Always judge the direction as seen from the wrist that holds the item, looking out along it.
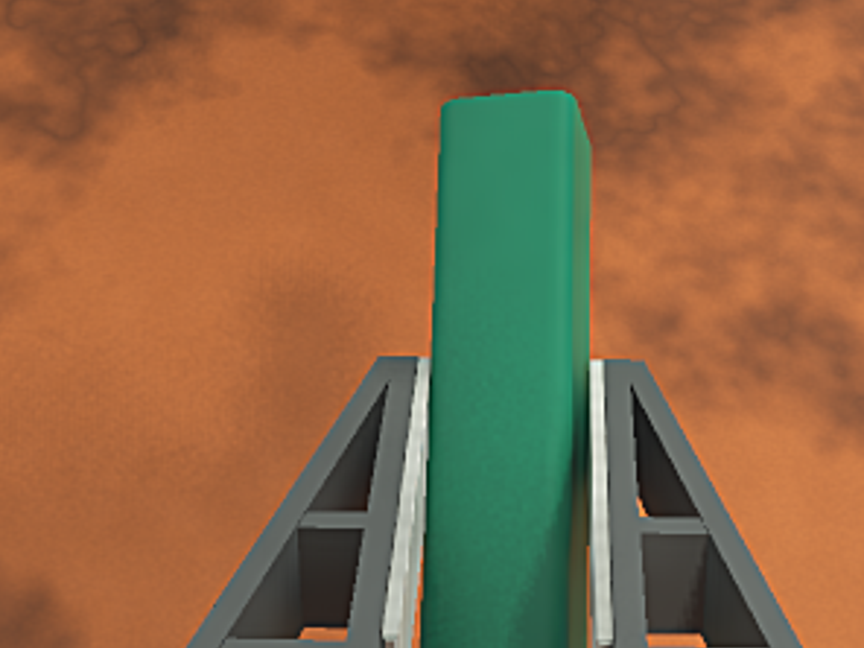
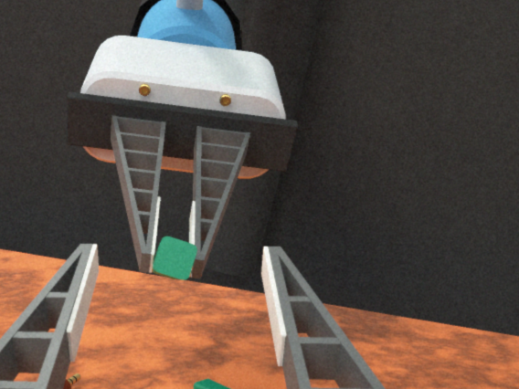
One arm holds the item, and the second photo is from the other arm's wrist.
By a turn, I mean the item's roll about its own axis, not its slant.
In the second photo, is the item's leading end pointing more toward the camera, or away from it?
Toward
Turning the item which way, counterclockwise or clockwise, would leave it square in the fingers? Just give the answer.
Clockwise
